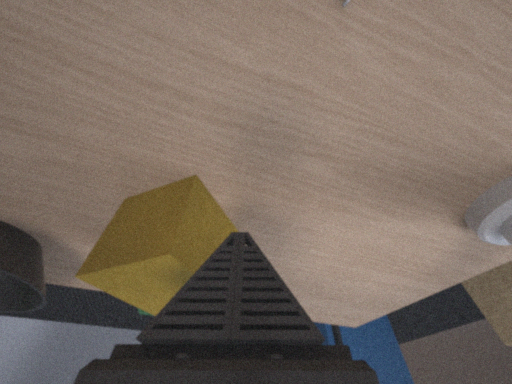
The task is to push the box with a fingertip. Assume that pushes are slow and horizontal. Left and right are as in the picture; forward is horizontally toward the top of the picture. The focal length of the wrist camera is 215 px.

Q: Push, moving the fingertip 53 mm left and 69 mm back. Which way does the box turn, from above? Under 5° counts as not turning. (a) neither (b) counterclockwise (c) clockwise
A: c
